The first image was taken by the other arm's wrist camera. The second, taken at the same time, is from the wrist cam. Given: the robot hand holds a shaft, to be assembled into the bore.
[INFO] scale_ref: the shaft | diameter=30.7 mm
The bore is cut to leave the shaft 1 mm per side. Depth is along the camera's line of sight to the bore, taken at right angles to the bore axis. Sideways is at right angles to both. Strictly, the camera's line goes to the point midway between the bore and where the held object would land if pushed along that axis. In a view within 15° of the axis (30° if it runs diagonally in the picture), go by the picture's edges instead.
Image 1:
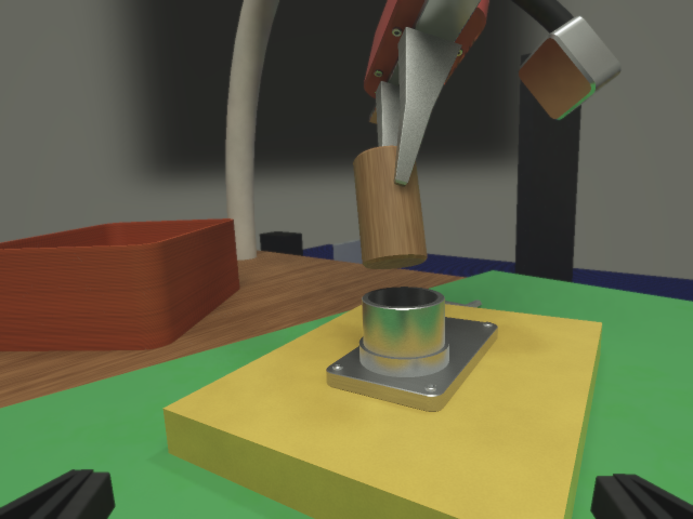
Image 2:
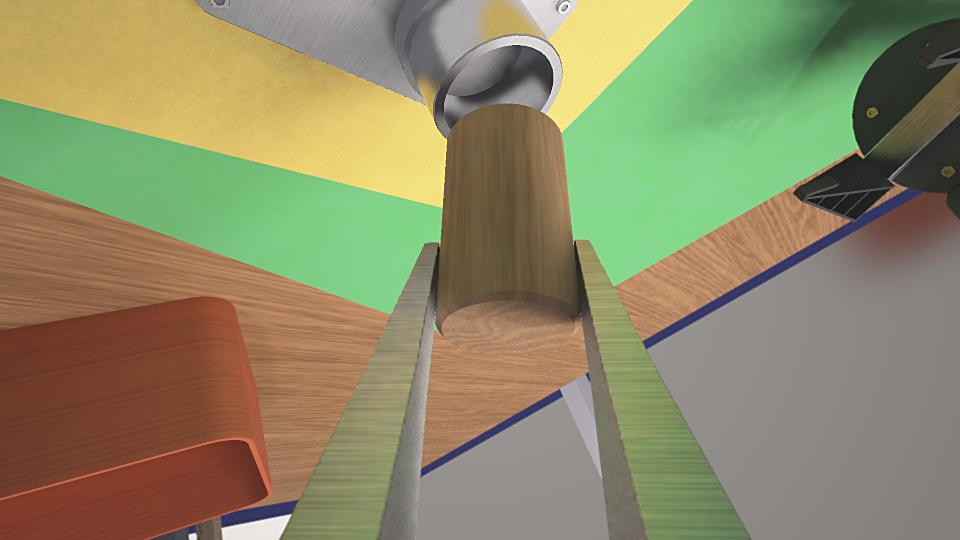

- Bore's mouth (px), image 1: [402, 296]
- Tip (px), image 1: [395, 264]
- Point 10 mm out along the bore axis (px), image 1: [402, 275]
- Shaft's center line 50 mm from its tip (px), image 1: [384, 164]
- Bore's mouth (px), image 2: [499, 97]
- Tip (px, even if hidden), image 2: [504, 145]
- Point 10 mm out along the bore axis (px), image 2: [513, 122]
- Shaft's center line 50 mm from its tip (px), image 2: [507, 316]
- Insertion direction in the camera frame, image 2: [-0.35, -0.80, 0.48]
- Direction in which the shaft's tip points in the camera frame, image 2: [0.01, -0.85, 0.53]
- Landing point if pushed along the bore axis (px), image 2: [484, 107]
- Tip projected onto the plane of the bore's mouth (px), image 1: [395, 294]
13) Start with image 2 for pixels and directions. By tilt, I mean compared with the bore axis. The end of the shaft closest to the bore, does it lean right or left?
It leans right.
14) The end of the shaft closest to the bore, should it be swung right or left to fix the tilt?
It should be swung left.
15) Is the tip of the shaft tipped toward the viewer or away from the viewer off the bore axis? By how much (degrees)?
Away, 10°
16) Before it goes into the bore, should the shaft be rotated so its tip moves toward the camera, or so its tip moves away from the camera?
It should be rotated so its tip moves toward the camera.
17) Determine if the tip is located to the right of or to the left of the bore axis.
Left
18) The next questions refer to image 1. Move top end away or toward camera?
toward
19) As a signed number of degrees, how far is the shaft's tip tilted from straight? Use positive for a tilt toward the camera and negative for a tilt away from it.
+21°
